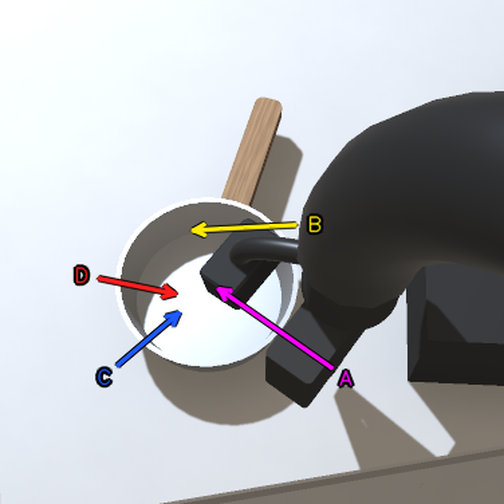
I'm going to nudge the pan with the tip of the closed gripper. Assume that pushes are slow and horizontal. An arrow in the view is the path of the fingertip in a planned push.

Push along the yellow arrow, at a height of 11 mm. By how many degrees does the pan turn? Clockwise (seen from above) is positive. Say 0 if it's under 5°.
-36
